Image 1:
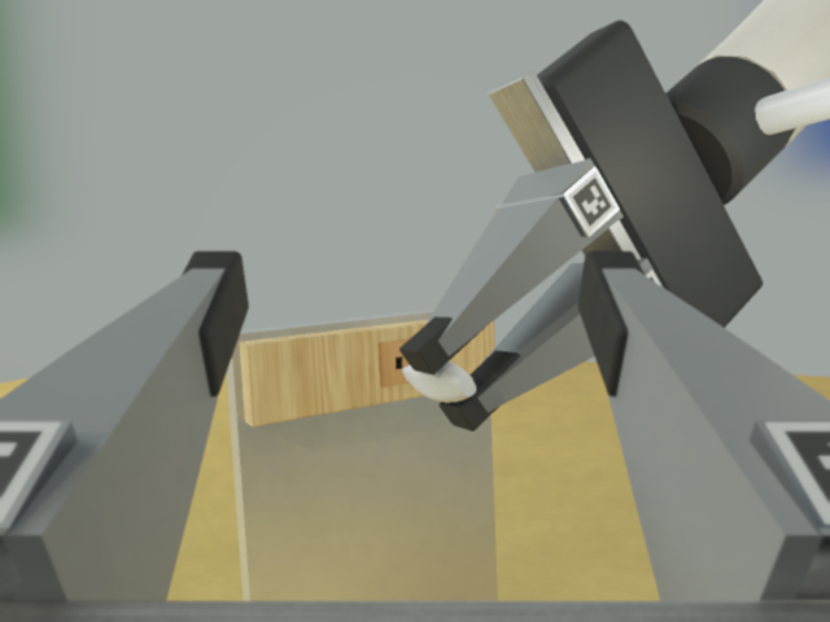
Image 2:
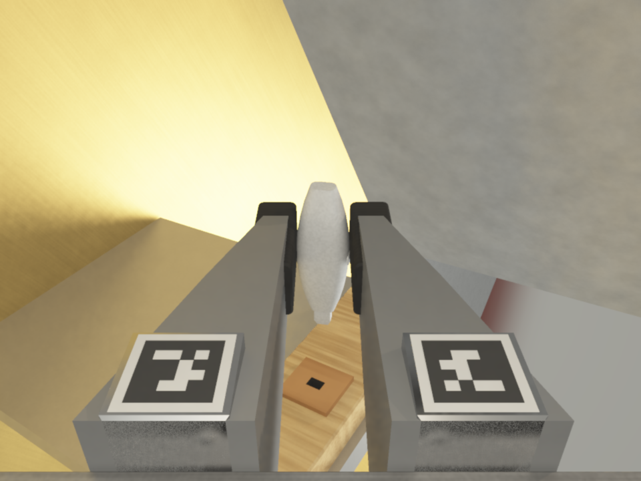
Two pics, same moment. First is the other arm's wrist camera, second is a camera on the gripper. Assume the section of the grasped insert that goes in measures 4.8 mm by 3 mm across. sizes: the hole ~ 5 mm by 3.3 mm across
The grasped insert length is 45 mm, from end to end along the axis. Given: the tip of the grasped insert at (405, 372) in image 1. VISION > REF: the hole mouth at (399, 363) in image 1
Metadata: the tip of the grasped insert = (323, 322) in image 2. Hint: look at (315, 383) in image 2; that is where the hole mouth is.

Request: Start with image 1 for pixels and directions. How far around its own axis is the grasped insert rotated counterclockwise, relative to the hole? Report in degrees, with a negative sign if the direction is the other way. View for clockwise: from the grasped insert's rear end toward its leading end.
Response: 22
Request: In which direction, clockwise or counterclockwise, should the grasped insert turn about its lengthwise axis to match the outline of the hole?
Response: clockwise
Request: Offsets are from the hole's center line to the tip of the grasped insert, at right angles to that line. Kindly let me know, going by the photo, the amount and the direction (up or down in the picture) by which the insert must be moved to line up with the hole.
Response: Up, 3 mm
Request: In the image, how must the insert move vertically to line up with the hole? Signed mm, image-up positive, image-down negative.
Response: +3 mm
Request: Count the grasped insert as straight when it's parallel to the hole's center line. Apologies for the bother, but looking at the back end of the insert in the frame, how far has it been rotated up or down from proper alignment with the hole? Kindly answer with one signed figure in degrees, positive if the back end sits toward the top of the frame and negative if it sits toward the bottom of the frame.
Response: +2°
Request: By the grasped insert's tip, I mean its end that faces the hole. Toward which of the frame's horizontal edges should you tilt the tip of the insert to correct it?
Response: Toward the top edge
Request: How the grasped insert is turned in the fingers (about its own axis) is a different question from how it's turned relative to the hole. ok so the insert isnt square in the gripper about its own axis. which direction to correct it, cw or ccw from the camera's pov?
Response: ccw
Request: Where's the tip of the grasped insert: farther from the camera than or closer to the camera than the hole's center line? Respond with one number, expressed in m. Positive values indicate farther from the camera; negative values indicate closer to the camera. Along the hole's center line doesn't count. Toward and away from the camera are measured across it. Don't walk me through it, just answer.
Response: -0.007
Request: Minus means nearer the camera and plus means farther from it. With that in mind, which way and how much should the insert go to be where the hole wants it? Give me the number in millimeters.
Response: +7 mm
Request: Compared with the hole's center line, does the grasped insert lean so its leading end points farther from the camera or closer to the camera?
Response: farther
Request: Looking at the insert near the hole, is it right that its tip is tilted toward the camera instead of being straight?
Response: No
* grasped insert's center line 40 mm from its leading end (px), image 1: (459, 384)
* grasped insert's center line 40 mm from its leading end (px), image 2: (323, 203)
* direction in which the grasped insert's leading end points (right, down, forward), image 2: [0.00, 0.84, 0.54]
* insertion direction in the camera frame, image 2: [0.09, 0.83, 0.56]
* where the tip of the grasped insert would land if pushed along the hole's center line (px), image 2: (328, 366)
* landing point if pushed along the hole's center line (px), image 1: (382, 366)
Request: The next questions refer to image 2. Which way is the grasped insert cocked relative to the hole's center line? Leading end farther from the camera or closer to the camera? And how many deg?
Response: closer, 1°
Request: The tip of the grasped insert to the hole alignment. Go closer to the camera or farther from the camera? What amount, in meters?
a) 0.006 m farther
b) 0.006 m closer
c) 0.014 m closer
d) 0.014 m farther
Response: b
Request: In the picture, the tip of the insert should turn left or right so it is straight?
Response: right
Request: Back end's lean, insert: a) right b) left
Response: a
